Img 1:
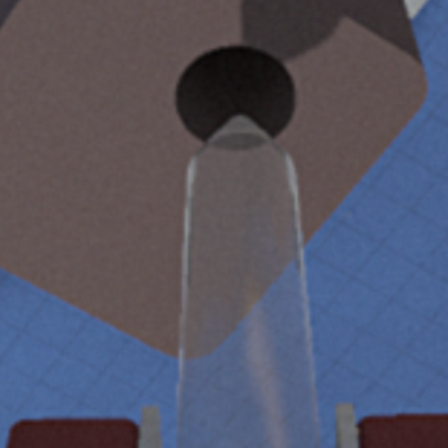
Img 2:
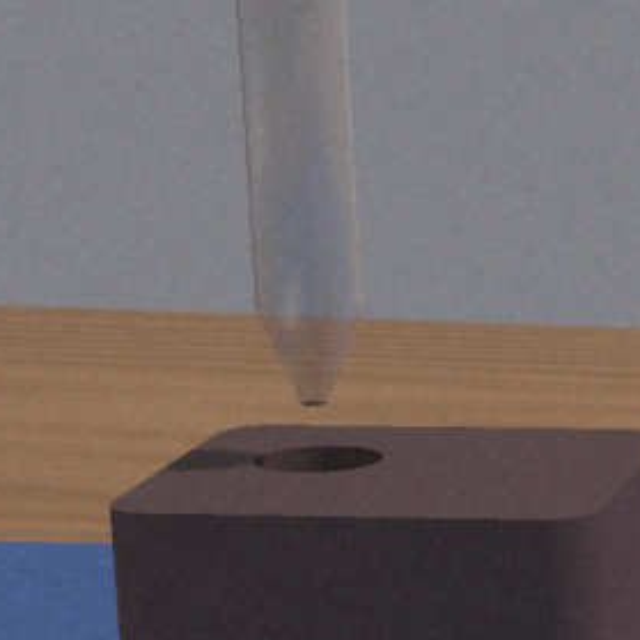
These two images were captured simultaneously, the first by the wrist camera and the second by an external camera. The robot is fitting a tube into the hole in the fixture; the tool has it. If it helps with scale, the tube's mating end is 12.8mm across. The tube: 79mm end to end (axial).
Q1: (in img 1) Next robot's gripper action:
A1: It's lined up and straight, so push it straight in.

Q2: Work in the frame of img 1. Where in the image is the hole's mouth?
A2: [235, 98]

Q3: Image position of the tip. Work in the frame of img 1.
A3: [240, 127]

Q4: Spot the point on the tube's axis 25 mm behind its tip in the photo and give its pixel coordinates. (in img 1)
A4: [243, 251]

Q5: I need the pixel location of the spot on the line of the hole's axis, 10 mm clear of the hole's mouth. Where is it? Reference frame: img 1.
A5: [236, 140]

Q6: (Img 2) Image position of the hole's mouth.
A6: [318, 459]

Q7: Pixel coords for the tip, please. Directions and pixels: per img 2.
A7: [314, 403]

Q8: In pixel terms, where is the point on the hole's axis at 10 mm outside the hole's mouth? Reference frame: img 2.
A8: [314, 379]

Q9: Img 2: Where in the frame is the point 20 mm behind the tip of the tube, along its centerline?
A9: [304, 241]

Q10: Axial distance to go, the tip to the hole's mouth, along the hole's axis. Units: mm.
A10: 6.9 mm

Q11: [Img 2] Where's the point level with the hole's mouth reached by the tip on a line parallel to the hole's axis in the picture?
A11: [317, 458]

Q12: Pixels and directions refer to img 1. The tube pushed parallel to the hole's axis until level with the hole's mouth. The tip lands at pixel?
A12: [239, 98]
